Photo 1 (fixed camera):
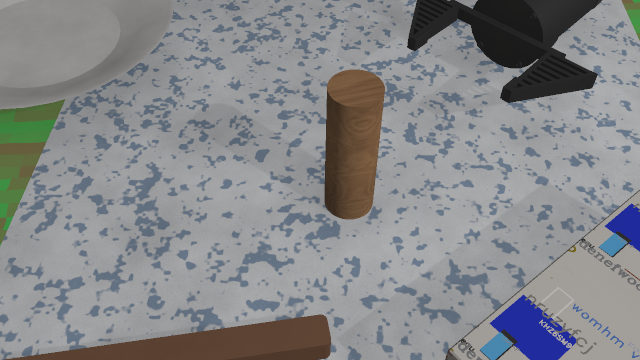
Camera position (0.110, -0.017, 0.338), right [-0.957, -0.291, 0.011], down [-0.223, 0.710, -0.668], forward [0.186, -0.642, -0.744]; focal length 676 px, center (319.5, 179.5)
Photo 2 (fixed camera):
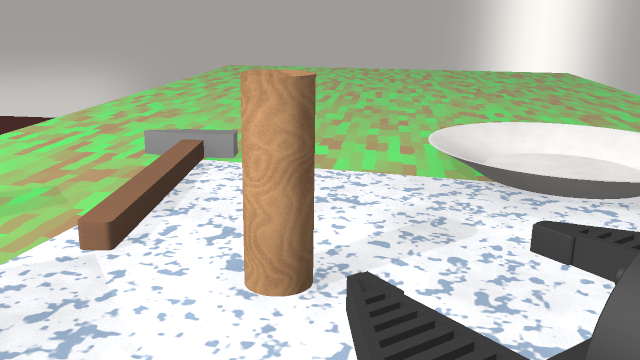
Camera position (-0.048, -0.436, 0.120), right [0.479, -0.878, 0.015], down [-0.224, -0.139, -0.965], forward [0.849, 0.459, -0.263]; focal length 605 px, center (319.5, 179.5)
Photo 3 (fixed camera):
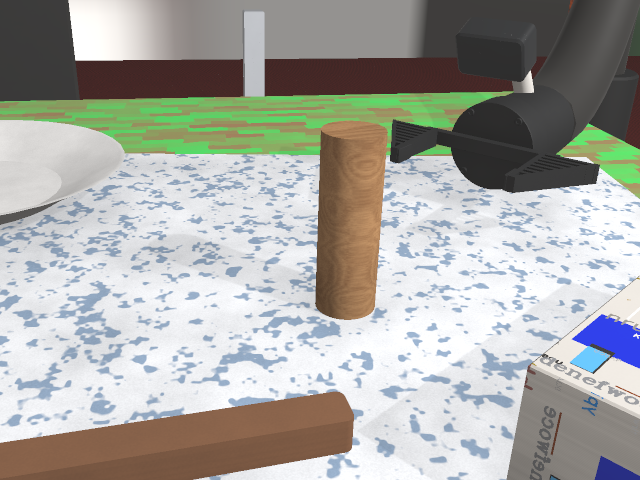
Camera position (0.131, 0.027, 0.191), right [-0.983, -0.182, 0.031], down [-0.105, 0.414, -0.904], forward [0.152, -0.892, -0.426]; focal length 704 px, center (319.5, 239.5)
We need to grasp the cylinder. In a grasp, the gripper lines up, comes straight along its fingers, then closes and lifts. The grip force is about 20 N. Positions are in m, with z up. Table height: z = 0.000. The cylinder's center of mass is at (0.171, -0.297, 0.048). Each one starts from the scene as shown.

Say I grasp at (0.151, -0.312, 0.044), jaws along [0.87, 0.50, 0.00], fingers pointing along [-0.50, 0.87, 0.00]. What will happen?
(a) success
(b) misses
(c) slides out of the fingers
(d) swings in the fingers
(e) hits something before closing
e

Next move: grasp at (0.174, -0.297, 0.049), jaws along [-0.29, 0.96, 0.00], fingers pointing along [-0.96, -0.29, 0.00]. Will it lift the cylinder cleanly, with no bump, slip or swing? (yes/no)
yes
